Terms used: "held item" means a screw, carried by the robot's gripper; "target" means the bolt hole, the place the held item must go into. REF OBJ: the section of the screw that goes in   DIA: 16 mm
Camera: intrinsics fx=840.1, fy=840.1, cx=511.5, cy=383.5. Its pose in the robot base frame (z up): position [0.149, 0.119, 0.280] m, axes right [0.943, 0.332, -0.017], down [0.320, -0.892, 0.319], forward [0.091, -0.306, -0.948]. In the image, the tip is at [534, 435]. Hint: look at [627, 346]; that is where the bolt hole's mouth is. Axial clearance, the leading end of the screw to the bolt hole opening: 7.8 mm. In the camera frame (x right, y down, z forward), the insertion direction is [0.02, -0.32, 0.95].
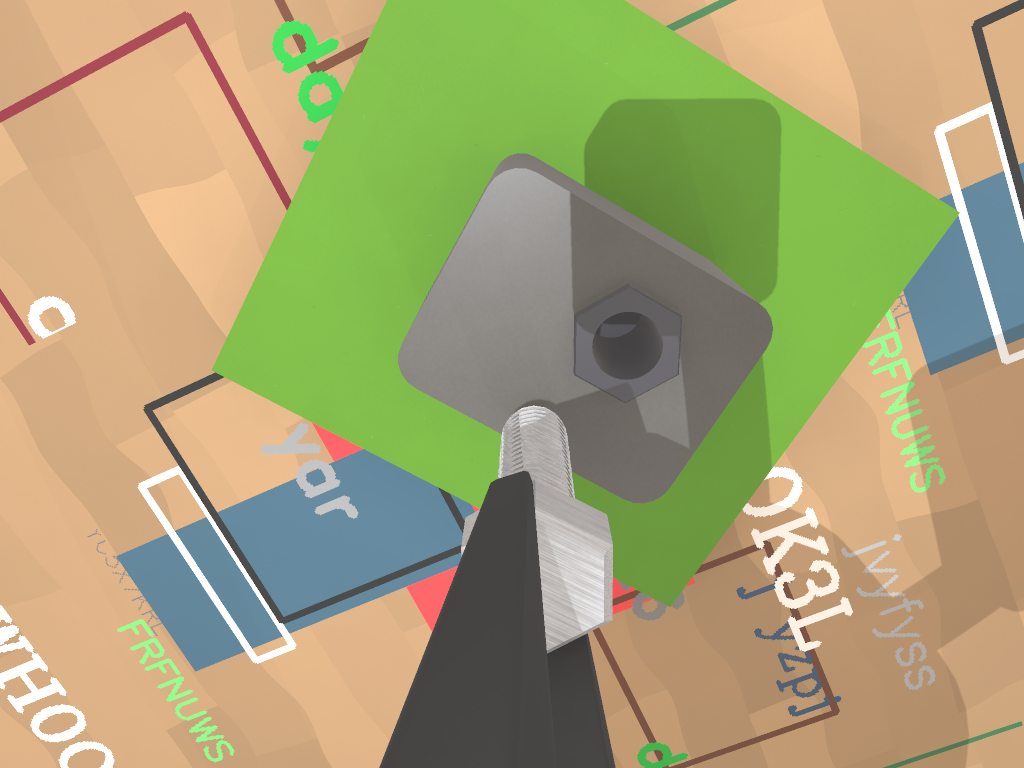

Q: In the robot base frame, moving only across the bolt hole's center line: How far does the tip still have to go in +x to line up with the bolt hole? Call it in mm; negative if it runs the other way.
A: 14

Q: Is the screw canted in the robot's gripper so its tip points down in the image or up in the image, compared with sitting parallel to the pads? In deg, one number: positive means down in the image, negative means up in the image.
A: 0

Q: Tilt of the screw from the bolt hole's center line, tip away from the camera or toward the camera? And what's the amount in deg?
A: 0 degrees

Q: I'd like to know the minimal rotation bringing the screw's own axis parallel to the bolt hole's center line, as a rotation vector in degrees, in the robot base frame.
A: [0, 0, 0]

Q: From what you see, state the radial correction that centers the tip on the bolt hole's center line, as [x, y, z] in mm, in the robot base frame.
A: [14.4, 26.5, 0.0]

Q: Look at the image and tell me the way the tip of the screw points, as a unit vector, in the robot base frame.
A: [0.00, 0.00, -1.00]

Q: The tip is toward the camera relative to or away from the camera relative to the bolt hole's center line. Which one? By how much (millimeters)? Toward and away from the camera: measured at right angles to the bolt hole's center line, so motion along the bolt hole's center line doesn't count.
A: 15 mm away

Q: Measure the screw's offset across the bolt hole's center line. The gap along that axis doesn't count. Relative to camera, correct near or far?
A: Near
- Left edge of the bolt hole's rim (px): [592, 352]
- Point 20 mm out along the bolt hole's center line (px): [637, 371]
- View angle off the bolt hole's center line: 17 degrees
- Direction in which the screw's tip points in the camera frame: [0.02, -0.32, 0.95]
